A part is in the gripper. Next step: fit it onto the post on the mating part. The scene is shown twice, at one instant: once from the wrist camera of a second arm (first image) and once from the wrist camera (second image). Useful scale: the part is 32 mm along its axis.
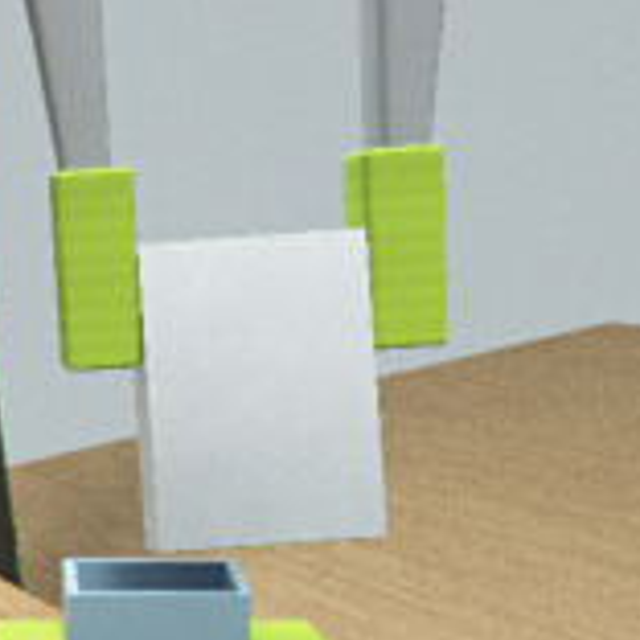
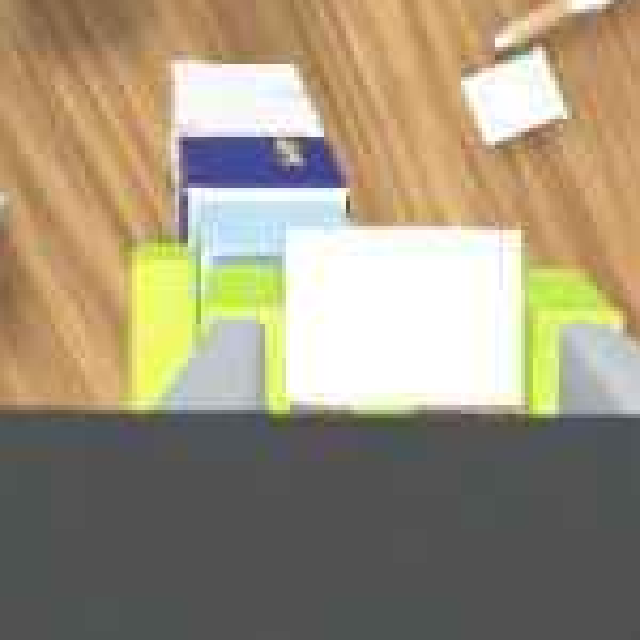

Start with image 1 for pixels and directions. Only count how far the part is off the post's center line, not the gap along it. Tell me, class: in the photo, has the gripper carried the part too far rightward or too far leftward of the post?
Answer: It has carried it too far rightward.
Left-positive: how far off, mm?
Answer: -11.3 mm
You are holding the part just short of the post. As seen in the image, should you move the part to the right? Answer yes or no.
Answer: No
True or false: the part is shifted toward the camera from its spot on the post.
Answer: False
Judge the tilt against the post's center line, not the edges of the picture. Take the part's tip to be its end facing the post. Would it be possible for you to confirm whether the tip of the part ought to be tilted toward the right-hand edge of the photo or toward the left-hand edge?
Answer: It ought to be tilted toward the left-hand edge.
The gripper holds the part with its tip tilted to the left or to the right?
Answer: The tip is tilted to the right.
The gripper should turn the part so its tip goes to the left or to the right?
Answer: So the tip goes to the left.
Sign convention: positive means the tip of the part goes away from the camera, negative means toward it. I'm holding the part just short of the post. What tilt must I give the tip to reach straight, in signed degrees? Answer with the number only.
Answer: 15
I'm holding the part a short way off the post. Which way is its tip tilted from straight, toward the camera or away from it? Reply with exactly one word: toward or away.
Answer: toward
